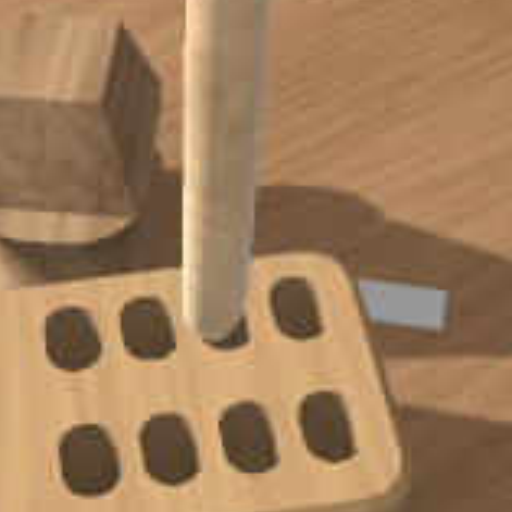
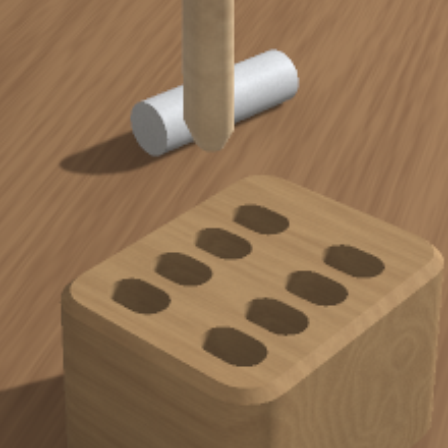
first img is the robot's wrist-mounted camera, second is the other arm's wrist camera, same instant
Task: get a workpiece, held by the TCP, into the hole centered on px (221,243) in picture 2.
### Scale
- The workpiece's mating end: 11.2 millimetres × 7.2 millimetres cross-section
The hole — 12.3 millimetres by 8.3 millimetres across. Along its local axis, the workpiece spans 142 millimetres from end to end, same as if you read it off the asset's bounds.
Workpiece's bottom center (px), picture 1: (214, 320)
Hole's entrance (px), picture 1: (170, 448)
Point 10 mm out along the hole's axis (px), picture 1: (168, 408)
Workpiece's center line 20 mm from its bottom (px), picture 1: (219, 207)
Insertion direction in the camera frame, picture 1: [0.01, 0.54, 0.84]
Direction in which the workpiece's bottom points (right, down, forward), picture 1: [-0.01, 0.55, 0.84]
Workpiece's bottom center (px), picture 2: (208, 142)
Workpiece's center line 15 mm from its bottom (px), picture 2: (208, 67)
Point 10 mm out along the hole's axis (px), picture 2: (221, 197)
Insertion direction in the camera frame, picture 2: [0.03, 0.92, 0.39]
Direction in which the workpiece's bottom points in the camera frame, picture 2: [0.04, 0.91, 0.41]
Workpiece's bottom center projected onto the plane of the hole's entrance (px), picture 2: (208, 262)
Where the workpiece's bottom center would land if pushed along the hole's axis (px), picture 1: (213, 429)

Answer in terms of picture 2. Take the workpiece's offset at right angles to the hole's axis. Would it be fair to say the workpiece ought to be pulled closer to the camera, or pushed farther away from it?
pushed

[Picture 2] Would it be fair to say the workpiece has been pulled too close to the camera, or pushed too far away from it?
pulled

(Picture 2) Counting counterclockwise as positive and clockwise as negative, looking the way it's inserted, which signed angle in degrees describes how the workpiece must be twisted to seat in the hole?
24°

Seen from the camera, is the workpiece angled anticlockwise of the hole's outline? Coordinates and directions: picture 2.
No

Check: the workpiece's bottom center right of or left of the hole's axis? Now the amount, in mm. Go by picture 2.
2 mm left

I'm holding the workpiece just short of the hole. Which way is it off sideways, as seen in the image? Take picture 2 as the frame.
Left.

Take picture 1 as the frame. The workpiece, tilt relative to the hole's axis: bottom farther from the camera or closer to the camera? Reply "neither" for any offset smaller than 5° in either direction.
neither

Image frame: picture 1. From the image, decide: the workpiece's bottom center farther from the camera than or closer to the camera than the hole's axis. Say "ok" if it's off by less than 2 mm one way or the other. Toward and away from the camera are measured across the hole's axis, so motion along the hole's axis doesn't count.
Farther

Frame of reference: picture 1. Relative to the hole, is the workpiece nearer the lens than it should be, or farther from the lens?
Farther
